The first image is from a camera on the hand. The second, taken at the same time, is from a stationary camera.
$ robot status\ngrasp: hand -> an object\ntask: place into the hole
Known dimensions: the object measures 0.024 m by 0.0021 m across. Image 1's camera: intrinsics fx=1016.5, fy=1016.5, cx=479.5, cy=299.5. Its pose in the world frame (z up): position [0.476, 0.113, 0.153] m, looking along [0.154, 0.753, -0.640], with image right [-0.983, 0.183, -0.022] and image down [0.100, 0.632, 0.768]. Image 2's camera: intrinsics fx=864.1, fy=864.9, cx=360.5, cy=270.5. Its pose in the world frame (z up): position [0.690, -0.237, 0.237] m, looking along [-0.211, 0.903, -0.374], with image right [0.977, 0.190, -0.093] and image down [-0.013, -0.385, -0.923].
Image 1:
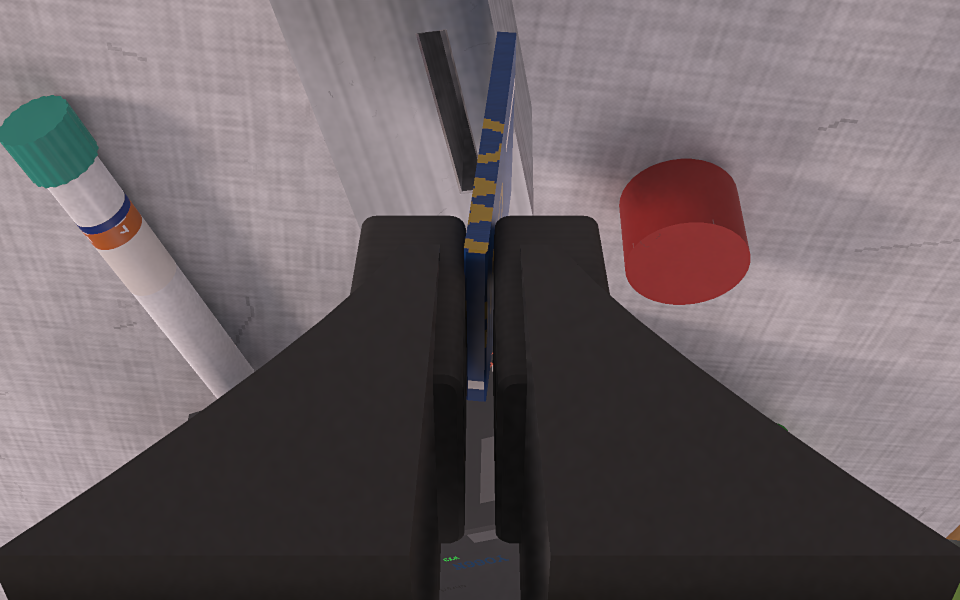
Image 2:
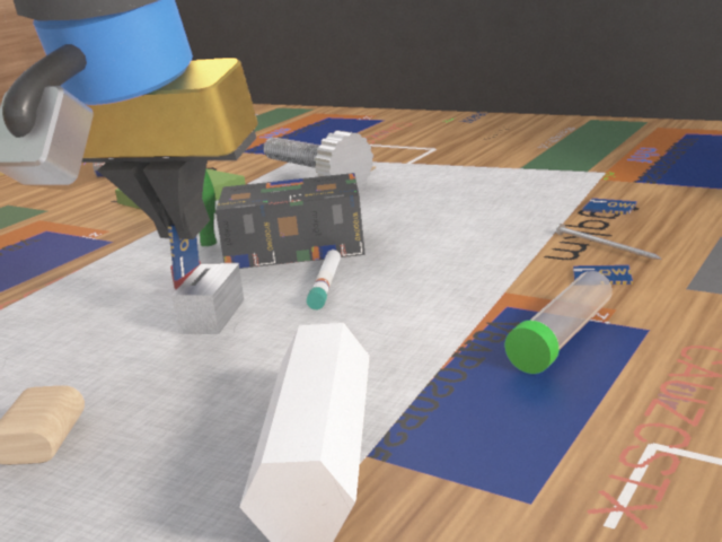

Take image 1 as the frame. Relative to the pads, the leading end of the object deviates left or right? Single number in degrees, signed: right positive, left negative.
6
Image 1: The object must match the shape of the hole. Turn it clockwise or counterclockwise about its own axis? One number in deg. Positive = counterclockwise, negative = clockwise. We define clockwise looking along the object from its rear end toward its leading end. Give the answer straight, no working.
11
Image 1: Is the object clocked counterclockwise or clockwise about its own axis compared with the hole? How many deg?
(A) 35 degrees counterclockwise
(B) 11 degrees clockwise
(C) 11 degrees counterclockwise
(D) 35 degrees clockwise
B
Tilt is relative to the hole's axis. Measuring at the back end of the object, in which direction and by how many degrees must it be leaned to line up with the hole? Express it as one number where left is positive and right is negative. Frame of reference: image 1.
-5°
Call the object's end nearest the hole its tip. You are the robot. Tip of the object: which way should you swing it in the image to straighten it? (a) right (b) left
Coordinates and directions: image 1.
b
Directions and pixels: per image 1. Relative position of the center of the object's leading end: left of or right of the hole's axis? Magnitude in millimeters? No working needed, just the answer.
6.1 mm right
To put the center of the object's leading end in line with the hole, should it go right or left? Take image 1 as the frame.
left
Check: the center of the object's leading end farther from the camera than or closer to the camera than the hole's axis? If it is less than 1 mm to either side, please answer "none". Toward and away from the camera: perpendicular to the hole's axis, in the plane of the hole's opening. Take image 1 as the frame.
closer
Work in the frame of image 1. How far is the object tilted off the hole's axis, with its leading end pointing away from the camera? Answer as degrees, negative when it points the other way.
-1
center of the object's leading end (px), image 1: (504, 116)
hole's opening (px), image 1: (453, 118)
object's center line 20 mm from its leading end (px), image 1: (488, 242)
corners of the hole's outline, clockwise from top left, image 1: (418, 35), (444, 31), (484, 189), (461, 192)
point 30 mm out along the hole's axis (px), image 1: (442, 308)
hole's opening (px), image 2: (200, 276)
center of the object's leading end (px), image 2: (187, 272)
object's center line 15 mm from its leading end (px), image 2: (184, 248)
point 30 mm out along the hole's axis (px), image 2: (191, 227)
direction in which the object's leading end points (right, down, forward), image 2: [0.01, 0.92, 0.39]
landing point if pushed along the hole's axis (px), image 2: (188, 278)
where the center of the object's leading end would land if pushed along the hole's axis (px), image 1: (505, 97)
